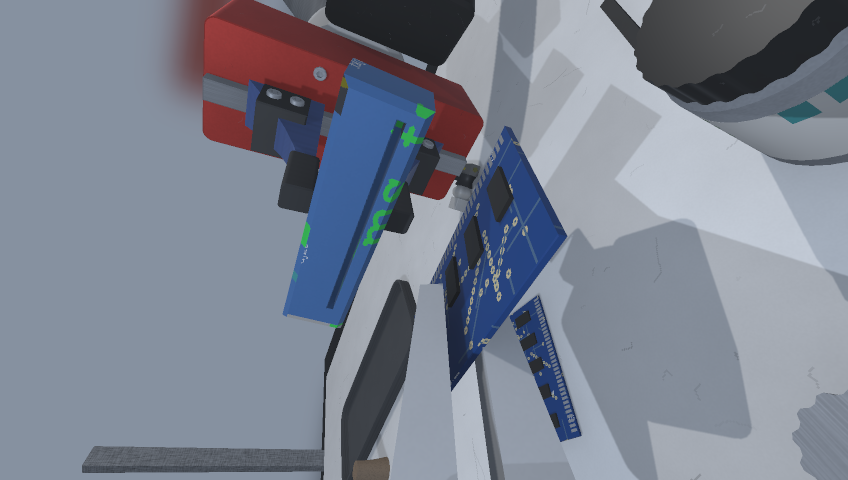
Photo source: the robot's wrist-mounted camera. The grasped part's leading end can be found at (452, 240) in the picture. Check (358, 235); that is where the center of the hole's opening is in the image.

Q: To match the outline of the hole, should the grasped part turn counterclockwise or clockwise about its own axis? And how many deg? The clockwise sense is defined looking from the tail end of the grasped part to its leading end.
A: clockwise, 5 deg
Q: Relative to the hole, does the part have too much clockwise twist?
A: No.
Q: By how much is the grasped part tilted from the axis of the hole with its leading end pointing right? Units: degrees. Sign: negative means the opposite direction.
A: 0
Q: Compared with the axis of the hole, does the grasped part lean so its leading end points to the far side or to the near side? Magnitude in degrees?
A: 0 deg
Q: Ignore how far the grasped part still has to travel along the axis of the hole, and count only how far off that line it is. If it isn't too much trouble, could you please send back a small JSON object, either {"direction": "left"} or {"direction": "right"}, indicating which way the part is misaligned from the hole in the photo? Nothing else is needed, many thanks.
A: {"direction": "right"}
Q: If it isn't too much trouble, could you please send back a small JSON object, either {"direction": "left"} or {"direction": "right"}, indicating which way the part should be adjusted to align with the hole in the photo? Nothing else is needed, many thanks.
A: {"direction": "left"}
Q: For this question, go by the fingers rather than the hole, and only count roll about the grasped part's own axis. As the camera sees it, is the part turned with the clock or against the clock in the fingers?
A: with
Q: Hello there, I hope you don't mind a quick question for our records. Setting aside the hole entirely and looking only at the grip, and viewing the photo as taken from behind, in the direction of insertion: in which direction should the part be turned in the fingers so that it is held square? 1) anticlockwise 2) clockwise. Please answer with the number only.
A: 1
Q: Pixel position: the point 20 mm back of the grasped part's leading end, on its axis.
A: (458, 292)
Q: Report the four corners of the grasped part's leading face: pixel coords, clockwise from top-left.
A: (501, 131), (507, 133), (420, 312), (415, 312)
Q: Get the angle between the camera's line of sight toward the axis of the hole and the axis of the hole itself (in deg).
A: 40 deg
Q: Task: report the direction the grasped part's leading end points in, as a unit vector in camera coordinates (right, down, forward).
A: [-0.01, -0.64, 0.77]
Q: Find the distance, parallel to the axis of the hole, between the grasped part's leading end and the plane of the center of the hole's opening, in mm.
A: 1.2 mm
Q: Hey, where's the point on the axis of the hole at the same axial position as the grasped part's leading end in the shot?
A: (357, 237)
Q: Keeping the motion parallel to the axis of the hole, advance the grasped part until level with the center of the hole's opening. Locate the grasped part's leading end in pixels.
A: (452, 238)
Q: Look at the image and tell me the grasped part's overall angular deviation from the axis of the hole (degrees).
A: 0 deg
